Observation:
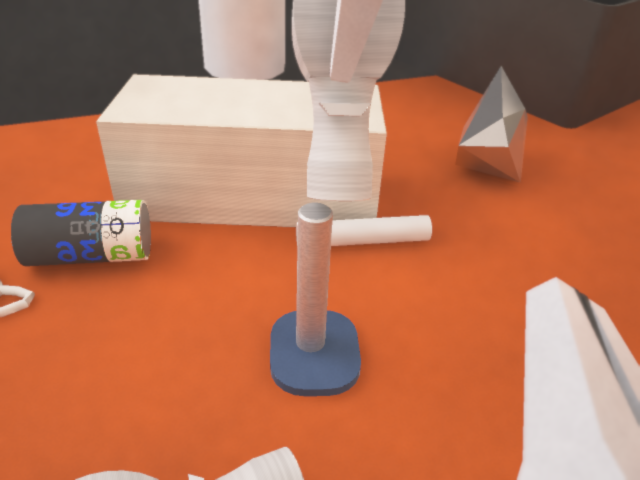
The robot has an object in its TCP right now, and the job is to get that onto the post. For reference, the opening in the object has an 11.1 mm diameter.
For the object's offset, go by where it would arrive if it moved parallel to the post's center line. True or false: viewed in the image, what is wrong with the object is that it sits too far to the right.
True

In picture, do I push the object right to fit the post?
No

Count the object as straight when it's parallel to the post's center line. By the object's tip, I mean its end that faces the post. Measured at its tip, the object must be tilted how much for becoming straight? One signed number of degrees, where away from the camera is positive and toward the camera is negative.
+26°

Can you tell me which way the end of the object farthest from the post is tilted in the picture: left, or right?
Left

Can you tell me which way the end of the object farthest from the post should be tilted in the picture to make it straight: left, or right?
Right
